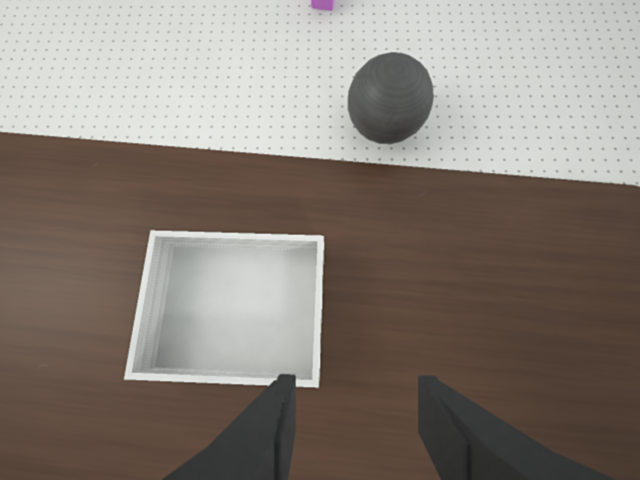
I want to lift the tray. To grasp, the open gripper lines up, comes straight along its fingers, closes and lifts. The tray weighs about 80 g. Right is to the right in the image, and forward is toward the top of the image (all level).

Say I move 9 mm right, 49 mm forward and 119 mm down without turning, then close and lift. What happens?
A finger hits the tray on the way in.

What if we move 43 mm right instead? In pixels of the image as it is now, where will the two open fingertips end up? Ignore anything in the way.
[428, 403] and [552, 404]

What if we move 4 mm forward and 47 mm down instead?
[305, 370] and [389, 371]

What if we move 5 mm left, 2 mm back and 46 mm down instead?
[294, 385] and [380, 386]

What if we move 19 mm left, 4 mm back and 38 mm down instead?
[260, 394] and [350, 395]
